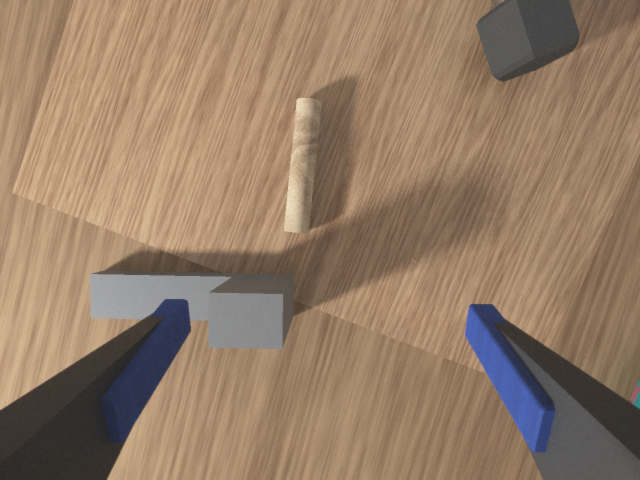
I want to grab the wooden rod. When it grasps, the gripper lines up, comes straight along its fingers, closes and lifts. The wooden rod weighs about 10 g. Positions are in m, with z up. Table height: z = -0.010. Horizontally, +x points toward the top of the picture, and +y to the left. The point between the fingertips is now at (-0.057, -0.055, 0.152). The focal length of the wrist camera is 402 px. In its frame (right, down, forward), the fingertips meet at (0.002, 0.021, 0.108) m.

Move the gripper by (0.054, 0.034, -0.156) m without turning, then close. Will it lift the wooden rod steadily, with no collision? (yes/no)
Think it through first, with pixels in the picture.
Open fingertips: (218, 172) and (332, 173)
Their height above the table: 0.006 m
Way in: clear.
The fingers overlap it by 0.011 m from their tips.
Width at the pads: 0.016 m
Once gripped, the pads press on it head-on.
Weight: about 10 g
Center of mass: (302, 167)
The pads can hold that.
Answer: yes
